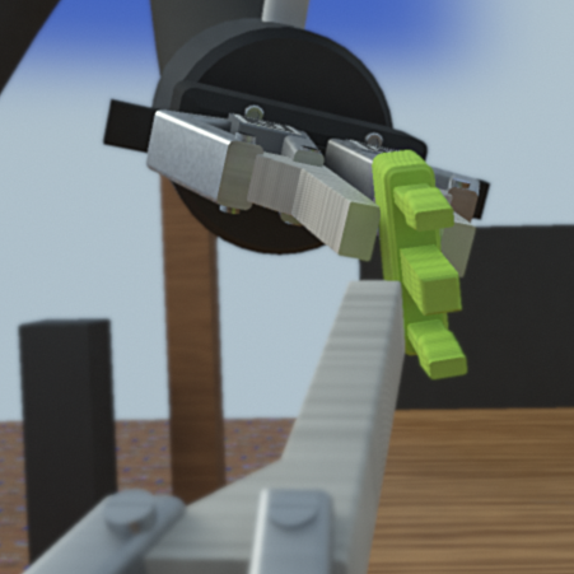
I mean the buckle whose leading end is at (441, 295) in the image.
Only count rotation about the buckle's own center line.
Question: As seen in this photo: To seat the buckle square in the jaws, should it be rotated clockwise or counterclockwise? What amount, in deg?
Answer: clockwise, 20.0 degrees
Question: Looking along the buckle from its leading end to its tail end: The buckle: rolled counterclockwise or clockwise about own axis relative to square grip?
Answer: counterclockwise
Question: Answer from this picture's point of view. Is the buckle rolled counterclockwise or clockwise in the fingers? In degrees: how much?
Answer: counterclockwise, 20.0 degrees
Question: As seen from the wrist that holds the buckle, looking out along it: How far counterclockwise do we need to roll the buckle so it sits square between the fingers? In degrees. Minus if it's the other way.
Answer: 20.0
